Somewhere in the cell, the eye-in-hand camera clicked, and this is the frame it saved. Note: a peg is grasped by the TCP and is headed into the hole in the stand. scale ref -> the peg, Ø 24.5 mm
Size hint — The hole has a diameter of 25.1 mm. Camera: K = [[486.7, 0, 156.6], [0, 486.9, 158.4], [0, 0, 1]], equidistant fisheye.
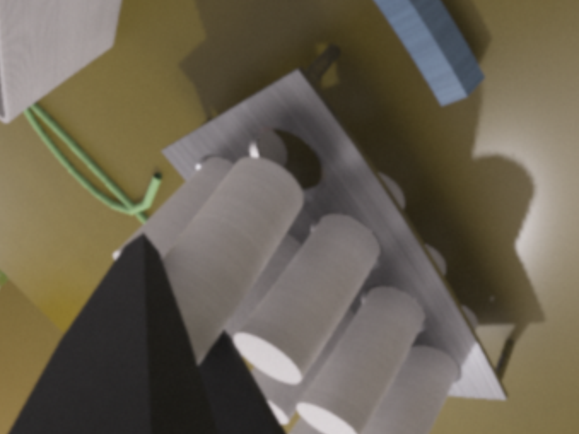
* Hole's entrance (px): [286, 162]
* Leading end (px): [267, 186]
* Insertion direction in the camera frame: [0.65, -0.60, 0.47]
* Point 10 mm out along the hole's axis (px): [270, 182]
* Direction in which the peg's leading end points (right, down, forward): [0.58, -0.65, 0.49]
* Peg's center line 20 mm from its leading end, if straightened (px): [230, 230]
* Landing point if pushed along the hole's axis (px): [288, 161]
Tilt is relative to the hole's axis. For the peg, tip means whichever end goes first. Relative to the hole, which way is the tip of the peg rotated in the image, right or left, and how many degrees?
Left, 5 degrees
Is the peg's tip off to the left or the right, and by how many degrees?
The left, 5°
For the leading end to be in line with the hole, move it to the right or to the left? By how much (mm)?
0 mm
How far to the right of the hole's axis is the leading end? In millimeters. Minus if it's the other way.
0
